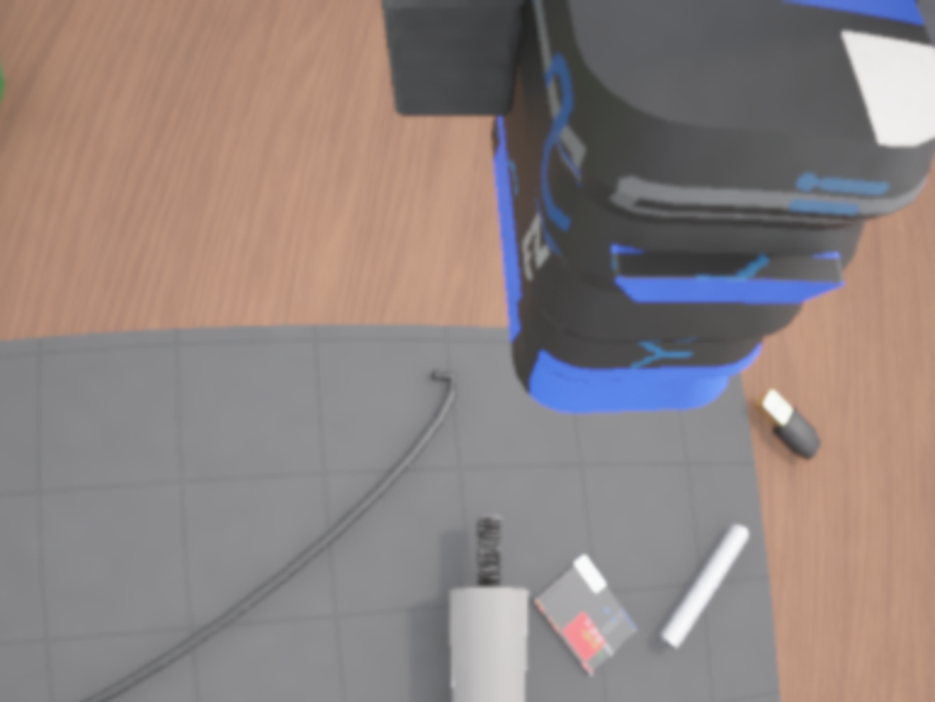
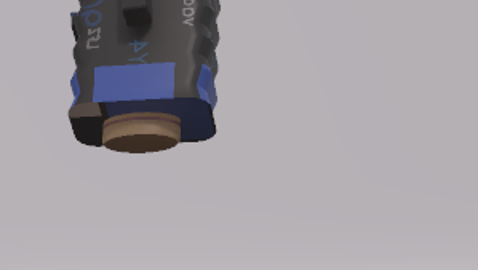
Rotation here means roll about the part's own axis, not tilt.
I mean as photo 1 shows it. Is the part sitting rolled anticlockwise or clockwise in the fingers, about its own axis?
anticlockwise
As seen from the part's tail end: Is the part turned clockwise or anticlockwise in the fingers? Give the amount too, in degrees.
4° anticlockwise
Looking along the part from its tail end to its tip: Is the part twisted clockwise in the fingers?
no
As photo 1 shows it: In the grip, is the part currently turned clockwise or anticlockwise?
anticlockwise
